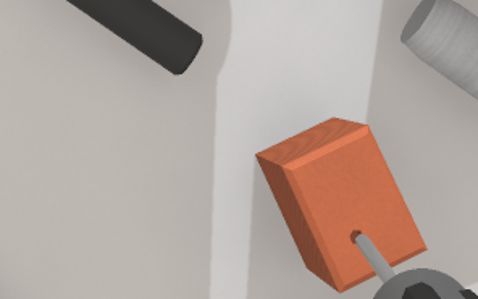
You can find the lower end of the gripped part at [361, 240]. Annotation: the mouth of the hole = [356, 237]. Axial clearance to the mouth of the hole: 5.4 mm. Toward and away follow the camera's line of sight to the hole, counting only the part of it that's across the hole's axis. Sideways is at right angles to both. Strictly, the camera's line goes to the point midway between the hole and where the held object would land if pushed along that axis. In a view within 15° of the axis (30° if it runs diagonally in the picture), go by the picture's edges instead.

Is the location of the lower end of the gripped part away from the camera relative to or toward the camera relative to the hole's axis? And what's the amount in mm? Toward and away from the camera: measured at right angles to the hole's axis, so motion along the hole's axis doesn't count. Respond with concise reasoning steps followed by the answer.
Tip at [361, 240], hole at [356, 237]
Gap along the axis ≈ 5.4 mm
Pushed straight in, it lands at [353, 235]
Its miss has a component of 3.4 px toward the camera
Scale that way ≈ 4.75 px/mm
Offset = 3.4 / 4.75 = 0.7 mm
Answer: 0.7 mm toward
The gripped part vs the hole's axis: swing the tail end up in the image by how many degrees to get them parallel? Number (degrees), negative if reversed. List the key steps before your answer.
Tip at [361, 240]
20 mm back along its center line: [392, 282]
If it were straight, that would be at [395, 259]
The difference has a component of 22.1 px down in the image
At about 5.36 px/mm, that's 22.1 / 5.36 = 4.1 mm
Its tail end leans asin(4.1 / 20) = 12° that way, so its tip points up in the image
Answer: 12
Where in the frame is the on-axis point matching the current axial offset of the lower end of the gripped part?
[365, 241]
